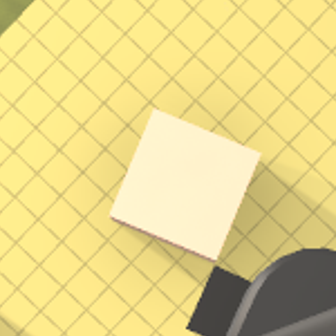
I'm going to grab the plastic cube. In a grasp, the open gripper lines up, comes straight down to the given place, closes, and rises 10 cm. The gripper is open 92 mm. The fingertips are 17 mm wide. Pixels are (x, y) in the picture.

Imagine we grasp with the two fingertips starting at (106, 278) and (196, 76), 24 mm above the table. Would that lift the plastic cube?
Yes.
